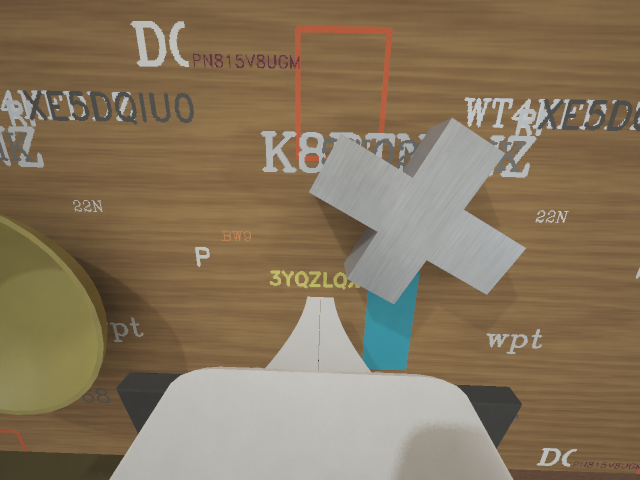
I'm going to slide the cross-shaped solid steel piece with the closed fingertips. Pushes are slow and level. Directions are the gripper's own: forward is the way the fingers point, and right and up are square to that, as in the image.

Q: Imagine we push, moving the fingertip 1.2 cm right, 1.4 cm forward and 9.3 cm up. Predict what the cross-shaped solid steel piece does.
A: It slides, and turns clockwise by about 40° (seen from above).
